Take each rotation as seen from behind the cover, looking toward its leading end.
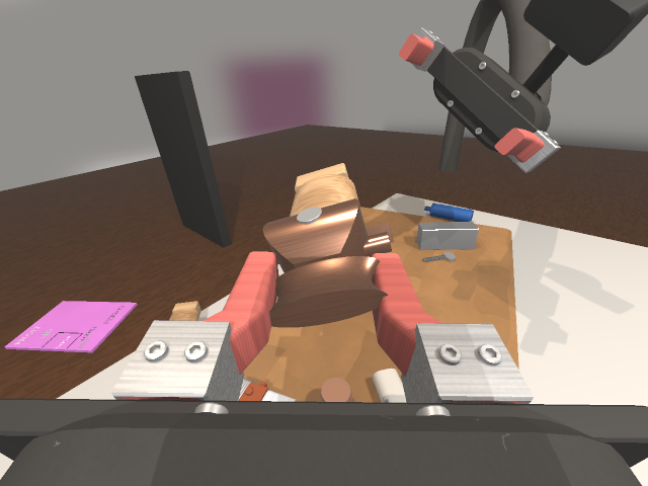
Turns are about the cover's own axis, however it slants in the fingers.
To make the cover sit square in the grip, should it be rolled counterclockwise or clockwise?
Clockwise
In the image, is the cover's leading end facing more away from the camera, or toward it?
Away
